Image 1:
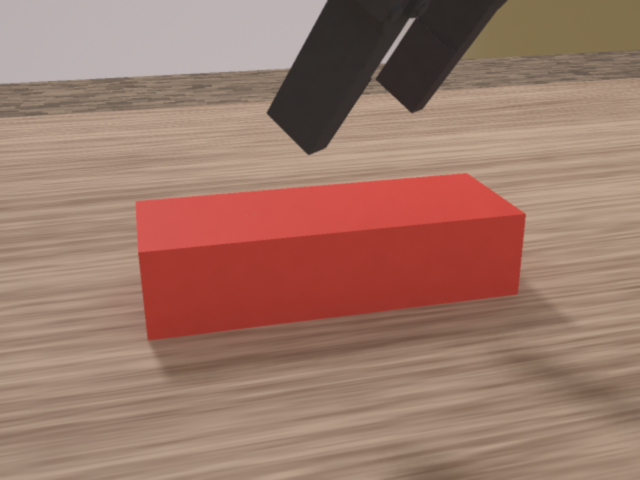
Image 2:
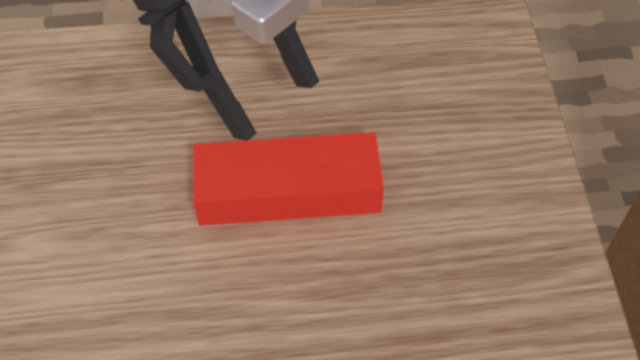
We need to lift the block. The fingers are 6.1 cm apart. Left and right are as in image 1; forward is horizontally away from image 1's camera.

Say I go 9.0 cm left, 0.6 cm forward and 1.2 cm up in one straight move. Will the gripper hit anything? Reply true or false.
false
